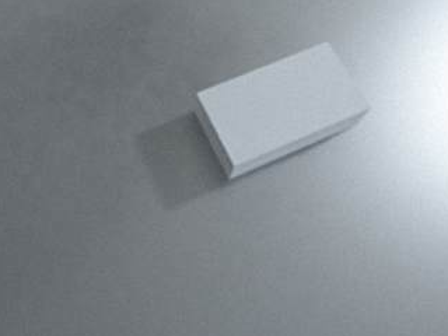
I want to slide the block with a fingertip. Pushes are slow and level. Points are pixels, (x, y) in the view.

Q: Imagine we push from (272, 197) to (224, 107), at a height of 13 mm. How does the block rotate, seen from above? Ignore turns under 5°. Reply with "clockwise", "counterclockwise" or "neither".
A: clockwise
